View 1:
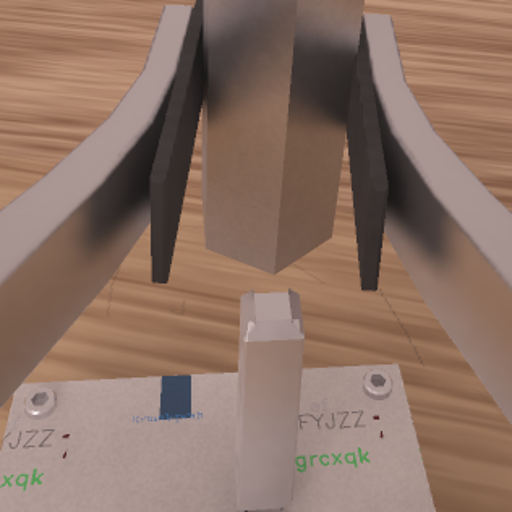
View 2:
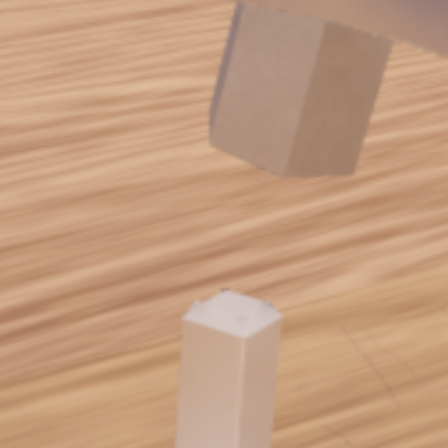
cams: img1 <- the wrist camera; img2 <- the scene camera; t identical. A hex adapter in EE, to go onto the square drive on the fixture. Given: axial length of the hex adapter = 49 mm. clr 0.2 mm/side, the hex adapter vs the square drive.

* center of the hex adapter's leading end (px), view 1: x=265, y=214
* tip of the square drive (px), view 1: x=272, y=306
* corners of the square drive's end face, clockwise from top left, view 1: x=246, y=288, x=294, y=286, x=299, y=324, x=248, y=327
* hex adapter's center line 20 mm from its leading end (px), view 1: x=272, y=110
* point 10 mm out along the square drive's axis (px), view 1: x=275, y=255
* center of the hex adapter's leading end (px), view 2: x=278, y=144
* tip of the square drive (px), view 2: x=233, y=302
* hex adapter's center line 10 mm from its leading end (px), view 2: x=300, y=67
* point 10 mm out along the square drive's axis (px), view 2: x=239, y=227
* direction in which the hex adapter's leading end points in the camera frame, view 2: [-0.19, 0.89, 0.42]
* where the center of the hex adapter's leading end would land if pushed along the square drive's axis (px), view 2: x=264, y=320
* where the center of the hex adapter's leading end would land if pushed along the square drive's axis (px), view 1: x=259, y=337
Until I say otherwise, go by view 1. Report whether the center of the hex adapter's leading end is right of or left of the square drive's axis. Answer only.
left
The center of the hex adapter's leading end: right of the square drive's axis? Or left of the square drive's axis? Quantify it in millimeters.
1.8 mm left
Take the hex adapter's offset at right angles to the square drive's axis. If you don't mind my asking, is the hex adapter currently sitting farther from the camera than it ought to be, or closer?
closer
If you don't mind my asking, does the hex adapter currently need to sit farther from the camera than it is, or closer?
farther
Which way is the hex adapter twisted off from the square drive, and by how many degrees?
Clockwise, 26°
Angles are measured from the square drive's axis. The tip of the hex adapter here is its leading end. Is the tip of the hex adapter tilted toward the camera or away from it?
away
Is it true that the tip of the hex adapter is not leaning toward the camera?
Yes
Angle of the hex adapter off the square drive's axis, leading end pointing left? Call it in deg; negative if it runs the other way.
+1
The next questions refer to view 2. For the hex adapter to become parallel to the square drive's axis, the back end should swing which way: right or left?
left
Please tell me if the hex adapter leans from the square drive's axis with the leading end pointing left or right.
left
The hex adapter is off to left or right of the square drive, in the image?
Right
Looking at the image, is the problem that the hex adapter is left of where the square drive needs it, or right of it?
It's right of it.
